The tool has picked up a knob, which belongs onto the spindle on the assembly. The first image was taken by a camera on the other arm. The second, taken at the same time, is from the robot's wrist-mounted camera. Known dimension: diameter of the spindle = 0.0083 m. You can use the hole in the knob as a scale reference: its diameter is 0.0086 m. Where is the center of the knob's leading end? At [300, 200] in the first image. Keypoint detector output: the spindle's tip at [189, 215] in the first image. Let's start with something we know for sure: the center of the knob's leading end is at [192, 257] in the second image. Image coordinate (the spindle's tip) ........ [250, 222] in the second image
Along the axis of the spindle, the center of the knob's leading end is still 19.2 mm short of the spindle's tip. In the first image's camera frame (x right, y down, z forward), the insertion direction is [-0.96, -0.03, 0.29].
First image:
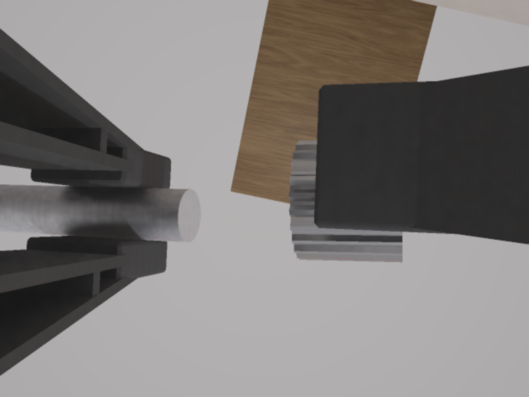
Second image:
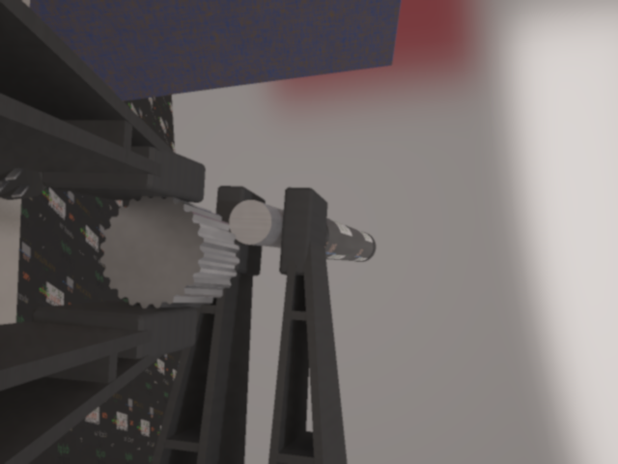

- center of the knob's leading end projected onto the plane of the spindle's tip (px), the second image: [234, 259]
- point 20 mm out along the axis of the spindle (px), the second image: [209, 212]
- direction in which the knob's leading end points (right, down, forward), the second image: [0.25, 0.11, 0.96]
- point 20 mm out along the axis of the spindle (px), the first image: [315, 220]
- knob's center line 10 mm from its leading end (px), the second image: [161, 252]
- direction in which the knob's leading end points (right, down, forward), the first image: [-0.97, 0.00, 0.24]

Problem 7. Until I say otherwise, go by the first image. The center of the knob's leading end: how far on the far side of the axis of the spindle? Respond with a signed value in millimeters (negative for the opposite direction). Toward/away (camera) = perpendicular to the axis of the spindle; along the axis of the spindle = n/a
-7.0

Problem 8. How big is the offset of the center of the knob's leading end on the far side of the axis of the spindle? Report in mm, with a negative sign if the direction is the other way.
-7.0
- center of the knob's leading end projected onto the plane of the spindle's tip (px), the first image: [170, 196]

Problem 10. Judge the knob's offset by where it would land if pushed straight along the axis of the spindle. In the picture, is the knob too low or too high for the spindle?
It's too high in the picture.

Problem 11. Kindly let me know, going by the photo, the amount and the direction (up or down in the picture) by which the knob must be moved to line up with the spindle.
Down, 2.8 mm

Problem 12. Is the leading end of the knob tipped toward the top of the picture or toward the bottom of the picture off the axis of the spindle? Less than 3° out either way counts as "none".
none

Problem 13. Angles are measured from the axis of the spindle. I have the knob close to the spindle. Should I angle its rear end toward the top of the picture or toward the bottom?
Bottom

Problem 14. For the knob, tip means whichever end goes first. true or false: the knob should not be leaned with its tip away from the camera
false

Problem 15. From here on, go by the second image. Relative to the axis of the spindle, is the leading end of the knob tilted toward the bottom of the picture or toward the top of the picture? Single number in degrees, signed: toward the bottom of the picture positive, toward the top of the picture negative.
3

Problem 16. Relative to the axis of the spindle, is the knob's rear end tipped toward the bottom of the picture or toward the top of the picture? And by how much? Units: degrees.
3° up
